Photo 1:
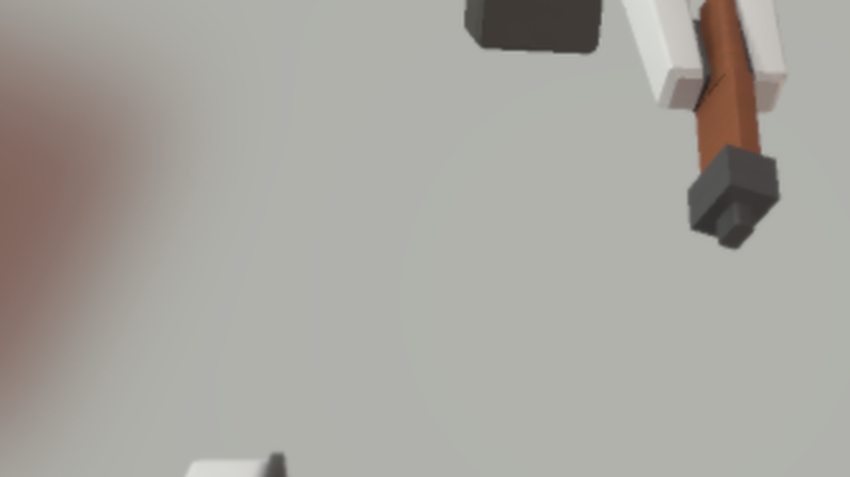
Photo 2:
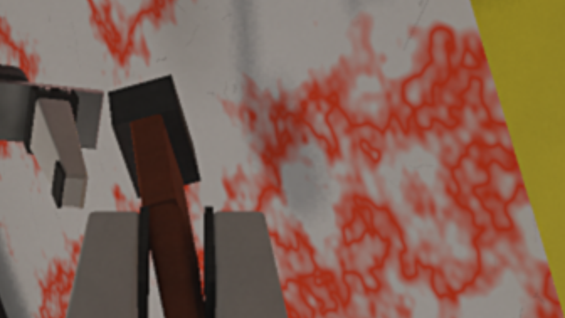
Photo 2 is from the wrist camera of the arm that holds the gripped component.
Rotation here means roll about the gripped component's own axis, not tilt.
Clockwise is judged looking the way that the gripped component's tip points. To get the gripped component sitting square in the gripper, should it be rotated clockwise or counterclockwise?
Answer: clockwise
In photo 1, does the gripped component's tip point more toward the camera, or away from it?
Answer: toward
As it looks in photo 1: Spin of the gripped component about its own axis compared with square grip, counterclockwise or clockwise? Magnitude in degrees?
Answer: clockwise, 14°
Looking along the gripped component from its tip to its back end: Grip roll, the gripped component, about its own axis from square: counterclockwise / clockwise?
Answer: clockwise
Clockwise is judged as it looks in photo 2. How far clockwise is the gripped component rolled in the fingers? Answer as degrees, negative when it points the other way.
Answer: -14
